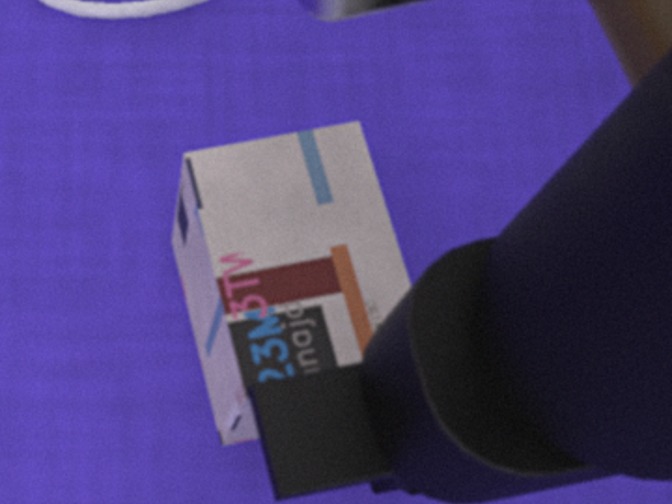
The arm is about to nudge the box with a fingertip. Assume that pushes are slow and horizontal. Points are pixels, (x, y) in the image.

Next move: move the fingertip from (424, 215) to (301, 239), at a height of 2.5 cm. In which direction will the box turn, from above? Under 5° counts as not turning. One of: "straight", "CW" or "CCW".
CCW
